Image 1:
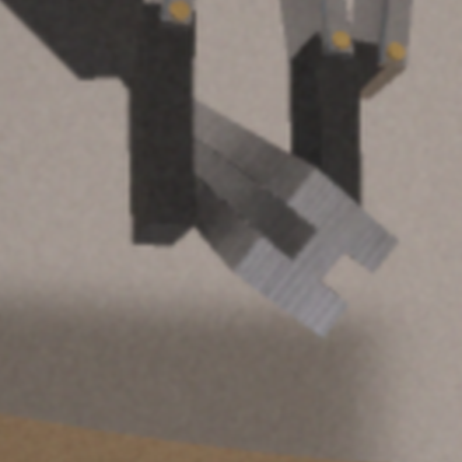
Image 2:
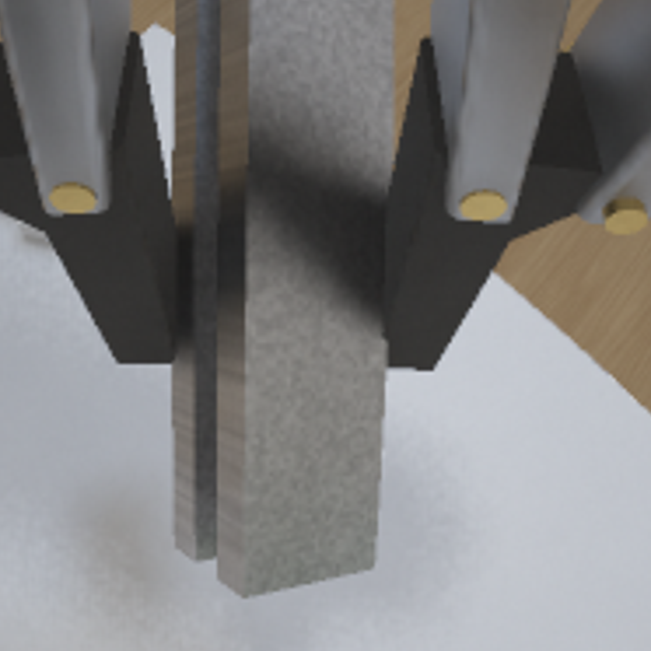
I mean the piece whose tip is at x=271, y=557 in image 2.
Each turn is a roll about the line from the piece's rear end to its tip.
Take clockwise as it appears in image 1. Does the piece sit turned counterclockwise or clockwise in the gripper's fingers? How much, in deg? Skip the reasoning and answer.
Clockwise, 31°
